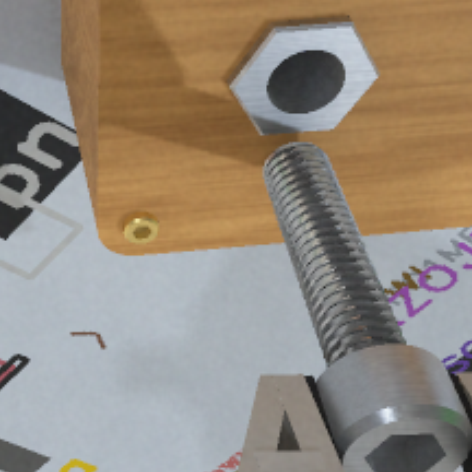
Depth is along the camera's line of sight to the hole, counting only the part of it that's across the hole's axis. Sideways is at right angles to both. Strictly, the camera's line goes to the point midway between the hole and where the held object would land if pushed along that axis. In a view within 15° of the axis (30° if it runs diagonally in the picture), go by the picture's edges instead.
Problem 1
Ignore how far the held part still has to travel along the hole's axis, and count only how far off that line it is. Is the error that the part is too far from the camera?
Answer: Yes
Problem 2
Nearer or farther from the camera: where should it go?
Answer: nearer
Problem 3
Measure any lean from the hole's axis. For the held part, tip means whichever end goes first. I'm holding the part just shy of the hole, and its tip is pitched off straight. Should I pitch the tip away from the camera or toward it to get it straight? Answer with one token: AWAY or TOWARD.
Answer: TOWARD
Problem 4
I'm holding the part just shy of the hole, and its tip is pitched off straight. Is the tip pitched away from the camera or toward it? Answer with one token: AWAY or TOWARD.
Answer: AWAY
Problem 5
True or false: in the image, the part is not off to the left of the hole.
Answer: False
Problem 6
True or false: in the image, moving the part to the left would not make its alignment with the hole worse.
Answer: False
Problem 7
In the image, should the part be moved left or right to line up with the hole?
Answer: Right
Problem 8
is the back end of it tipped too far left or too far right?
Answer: left
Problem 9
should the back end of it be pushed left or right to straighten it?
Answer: right
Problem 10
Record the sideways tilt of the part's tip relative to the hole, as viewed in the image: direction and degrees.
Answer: Right, 3°
